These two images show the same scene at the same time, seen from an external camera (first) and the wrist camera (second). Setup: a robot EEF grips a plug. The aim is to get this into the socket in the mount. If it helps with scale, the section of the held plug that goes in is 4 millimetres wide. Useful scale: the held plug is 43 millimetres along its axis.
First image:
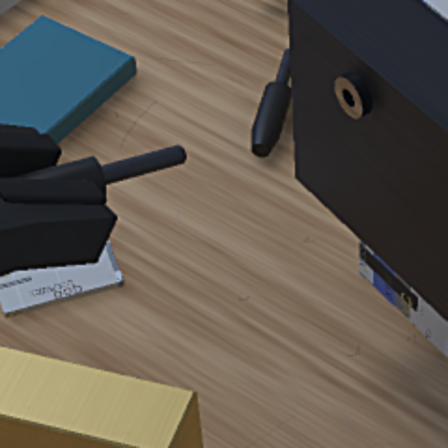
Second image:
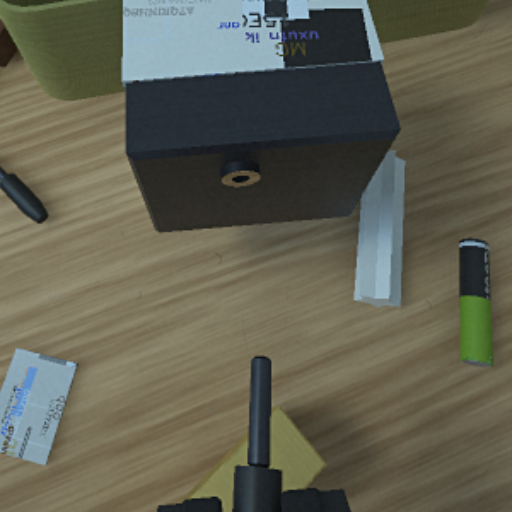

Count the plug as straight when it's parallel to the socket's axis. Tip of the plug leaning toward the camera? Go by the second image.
No
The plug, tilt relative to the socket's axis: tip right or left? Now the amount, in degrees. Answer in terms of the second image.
Right, 8.9°
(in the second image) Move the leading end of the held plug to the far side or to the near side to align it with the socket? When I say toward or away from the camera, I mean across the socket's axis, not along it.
Far side
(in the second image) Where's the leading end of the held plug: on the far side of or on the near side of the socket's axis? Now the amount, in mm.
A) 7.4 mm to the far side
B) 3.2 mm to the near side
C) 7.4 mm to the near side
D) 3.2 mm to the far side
C
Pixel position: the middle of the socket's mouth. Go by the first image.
(348, 97)
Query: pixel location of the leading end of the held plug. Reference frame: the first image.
(183, 153)
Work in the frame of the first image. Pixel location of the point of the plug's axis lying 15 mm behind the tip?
(112, 172)
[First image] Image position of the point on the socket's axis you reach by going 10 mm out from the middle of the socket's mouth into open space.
(310, 117)
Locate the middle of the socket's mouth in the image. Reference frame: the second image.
(240, 178)
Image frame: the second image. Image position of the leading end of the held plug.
(261, 357)
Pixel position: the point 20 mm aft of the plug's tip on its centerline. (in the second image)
(258, 482)
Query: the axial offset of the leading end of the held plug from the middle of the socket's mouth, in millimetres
40.6 mm
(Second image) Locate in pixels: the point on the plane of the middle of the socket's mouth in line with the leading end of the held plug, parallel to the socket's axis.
(239, 166)
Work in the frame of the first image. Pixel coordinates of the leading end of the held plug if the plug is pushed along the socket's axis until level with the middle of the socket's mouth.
(346, 70)
